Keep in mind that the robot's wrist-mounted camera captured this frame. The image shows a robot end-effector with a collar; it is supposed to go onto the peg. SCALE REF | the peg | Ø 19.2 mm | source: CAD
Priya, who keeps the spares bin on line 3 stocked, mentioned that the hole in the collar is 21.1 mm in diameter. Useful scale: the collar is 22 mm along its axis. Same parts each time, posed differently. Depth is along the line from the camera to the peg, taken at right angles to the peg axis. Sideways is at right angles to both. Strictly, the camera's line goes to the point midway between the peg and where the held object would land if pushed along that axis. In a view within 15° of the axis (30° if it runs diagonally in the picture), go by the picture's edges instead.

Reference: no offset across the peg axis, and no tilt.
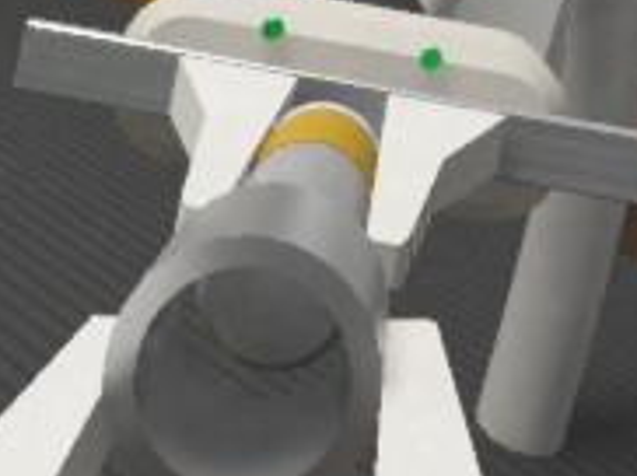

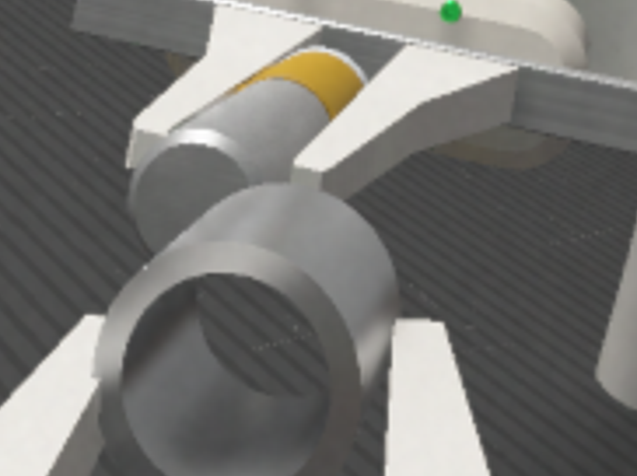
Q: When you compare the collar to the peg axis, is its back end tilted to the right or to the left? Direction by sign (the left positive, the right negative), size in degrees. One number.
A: 0.0

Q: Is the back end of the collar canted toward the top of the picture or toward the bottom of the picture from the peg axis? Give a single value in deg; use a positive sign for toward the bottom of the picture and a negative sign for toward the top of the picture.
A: 0.0

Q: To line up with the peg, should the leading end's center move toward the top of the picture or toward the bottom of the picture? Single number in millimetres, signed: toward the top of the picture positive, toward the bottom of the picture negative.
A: 5.7
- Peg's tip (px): (193, 206)

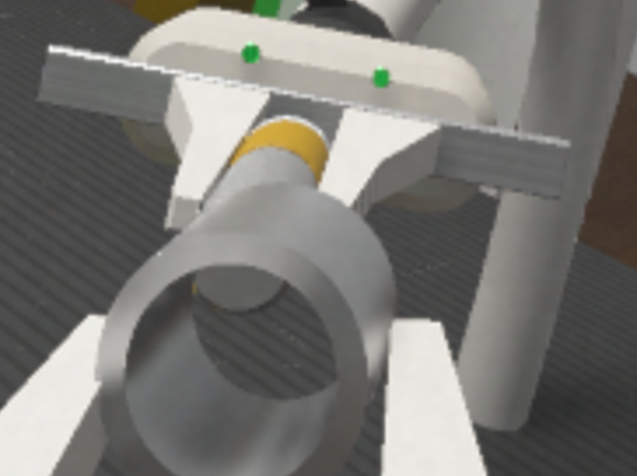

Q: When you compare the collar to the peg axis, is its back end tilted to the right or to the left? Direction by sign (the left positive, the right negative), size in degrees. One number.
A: 6.3

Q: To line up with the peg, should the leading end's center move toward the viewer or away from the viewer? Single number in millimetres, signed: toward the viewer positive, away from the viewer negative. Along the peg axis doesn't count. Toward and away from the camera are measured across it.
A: -16.5
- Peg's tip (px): (239, 258)

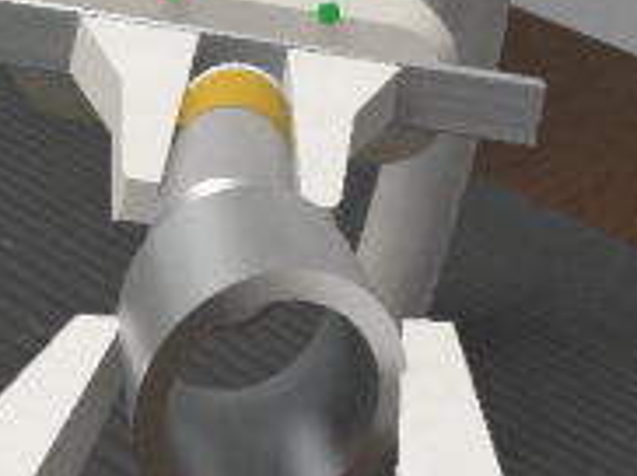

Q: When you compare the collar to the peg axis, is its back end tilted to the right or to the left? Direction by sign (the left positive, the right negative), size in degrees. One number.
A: -10.5

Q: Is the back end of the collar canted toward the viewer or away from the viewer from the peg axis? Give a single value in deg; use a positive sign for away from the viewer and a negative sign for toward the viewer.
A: 4.6
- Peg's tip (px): (221, 259)

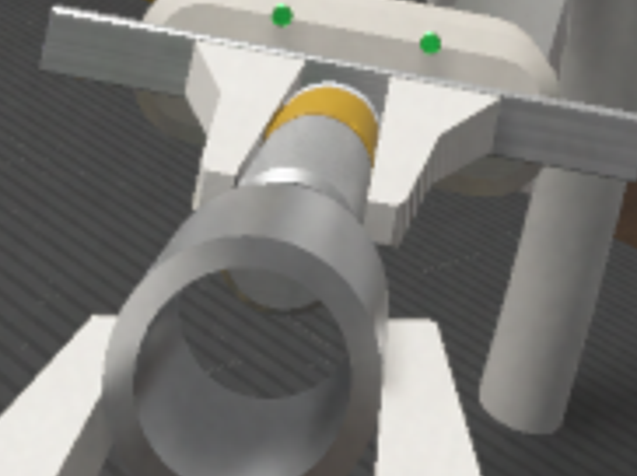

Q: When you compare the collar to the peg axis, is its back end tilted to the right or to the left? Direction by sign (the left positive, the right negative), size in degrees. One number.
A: -0.2

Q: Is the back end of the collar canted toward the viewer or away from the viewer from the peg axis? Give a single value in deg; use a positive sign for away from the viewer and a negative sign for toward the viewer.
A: -0.3

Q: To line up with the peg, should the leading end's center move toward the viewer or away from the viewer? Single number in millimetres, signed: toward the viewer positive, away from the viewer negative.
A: 0.3
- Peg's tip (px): (285, 245)

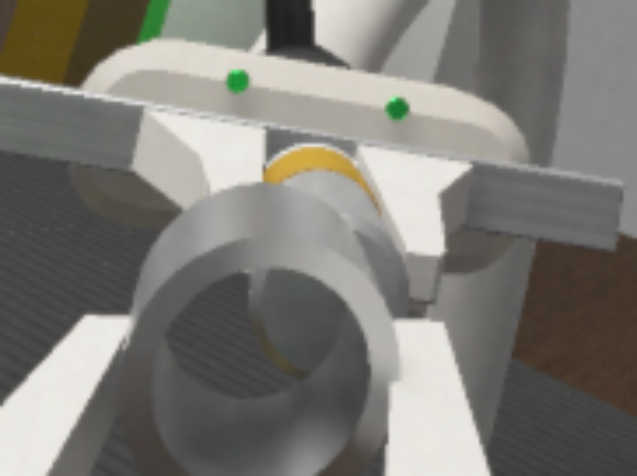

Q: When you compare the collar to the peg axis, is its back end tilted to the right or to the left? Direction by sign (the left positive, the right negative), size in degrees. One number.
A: -2.6

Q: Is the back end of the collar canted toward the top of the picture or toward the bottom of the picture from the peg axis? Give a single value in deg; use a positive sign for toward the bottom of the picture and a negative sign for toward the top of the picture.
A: 5.5

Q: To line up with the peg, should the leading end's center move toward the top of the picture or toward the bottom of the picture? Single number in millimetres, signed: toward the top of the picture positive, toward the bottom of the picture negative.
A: -0.5
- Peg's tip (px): (330, 299)

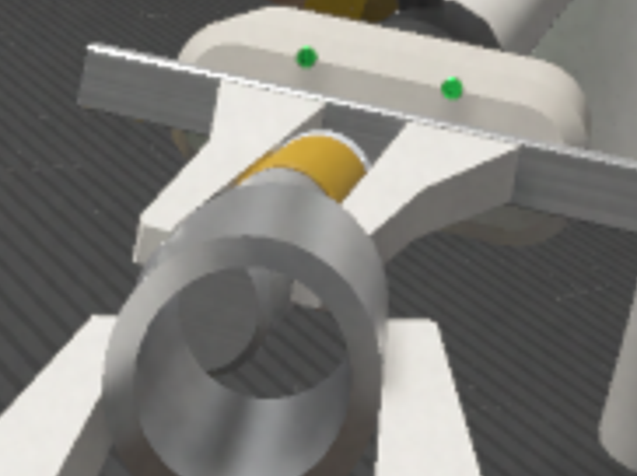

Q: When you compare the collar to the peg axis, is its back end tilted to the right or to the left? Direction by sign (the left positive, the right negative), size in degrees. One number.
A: -9.2

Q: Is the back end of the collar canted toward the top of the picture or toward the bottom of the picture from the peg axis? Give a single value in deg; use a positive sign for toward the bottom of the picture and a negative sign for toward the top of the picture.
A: 0.3

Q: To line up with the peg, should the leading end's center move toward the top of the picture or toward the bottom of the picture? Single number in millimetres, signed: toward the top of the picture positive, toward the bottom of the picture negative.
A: -7.8
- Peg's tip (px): (199, 306)

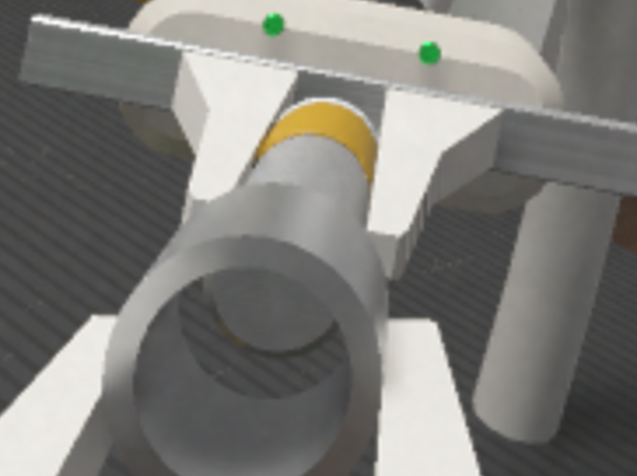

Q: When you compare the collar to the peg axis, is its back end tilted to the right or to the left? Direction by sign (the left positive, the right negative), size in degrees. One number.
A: 0.3

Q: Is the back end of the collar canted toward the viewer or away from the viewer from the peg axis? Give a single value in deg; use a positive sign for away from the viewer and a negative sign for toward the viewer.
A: -0.3

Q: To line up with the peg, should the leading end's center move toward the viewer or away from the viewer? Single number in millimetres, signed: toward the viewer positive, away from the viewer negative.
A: -0.4
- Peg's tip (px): (279, 281)
